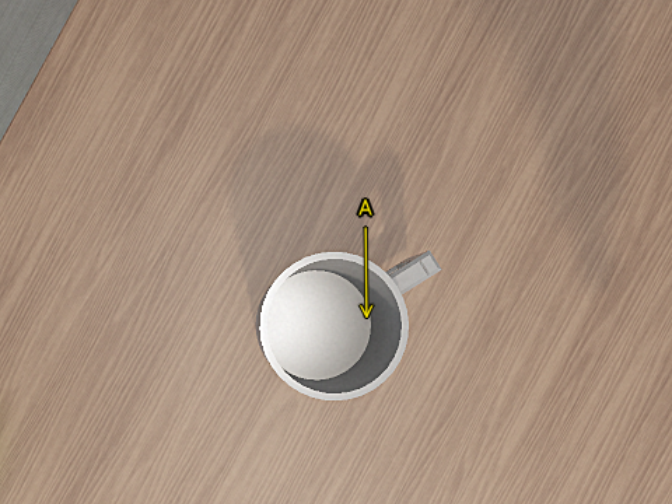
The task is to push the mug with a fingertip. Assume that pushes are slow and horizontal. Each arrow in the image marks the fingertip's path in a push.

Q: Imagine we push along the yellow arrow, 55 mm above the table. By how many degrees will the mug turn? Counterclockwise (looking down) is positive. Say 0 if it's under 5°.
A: -21
